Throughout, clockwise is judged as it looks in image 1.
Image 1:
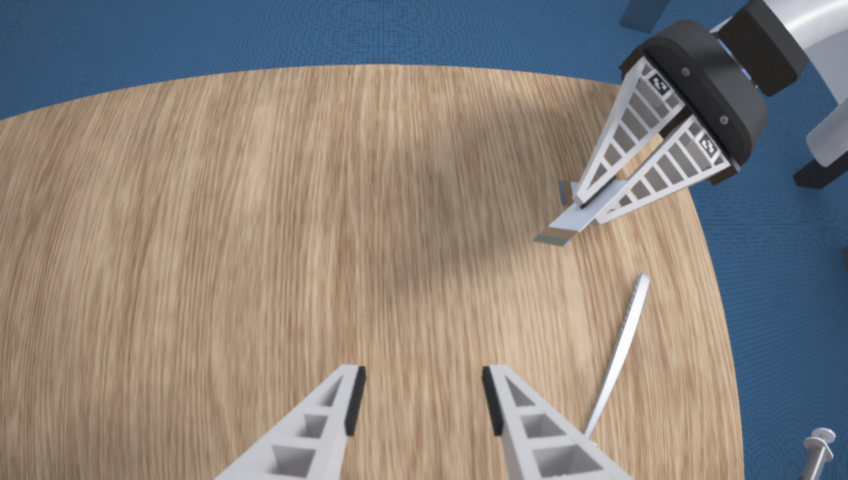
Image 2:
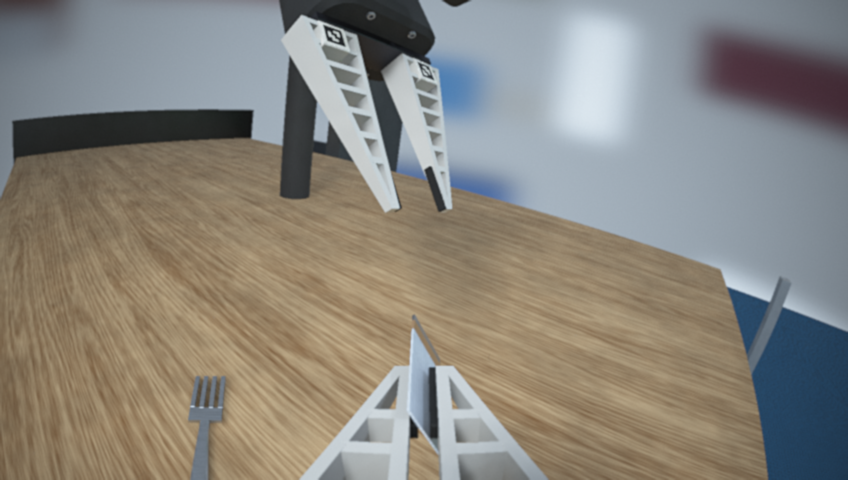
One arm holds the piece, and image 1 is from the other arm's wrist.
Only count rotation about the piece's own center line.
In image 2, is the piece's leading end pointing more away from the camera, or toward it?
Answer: away
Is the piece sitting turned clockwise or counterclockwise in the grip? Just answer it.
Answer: clockwise
